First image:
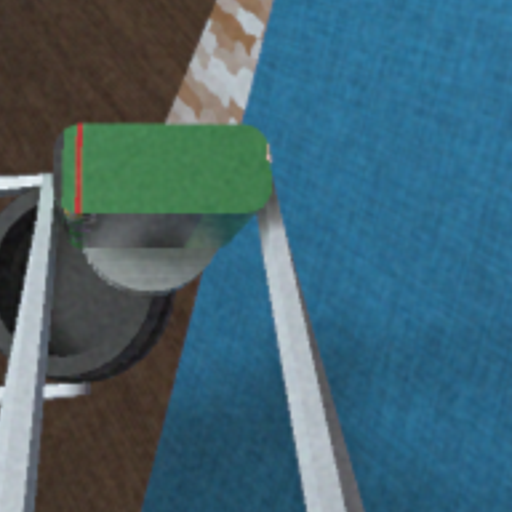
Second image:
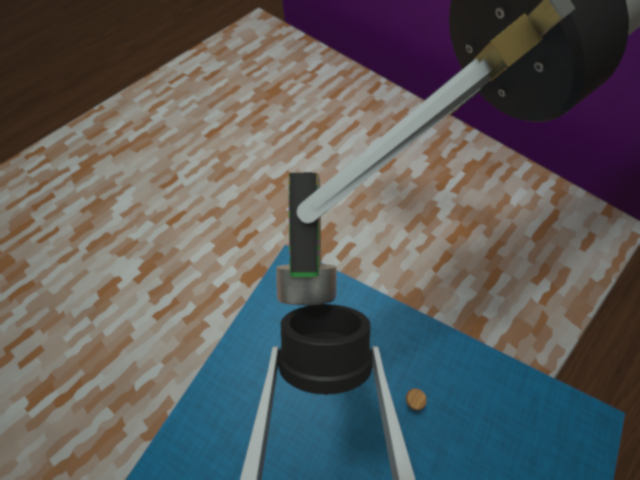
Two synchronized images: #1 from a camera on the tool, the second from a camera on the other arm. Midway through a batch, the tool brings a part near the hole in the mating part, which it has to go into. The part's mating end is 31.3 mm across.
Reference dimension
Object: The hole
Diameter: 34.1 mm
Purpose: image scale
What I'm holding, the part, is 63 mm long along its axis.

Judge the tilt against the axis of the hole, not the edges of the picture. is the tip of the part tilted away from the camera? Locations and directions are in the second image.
no

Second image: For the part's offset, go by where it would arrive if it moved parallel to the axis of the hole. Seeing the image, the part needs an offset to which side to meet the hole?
The right

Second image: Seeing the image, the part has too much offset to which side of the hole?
The left

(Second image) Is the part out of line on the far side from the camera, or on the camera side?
On the far side from the camera, 20.3 mm.

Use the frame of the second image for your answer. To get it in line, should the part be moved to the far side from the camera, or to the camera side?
To the camera side, 20.3 mm.
